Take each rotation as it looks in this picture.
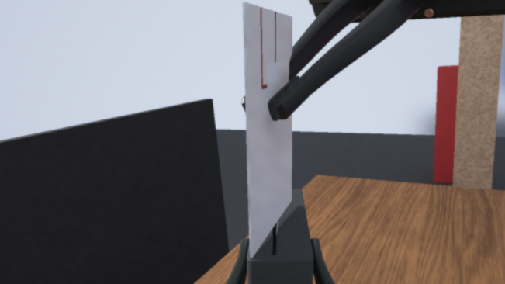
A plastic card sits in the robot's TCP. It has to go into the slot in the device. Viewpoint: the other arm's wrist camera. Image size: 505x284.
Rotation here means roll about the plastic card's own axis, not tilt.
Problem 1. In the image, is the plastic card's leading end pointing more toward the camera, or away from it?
Away
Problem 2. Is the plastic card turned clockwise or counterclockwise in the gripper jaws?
Counterclockwise
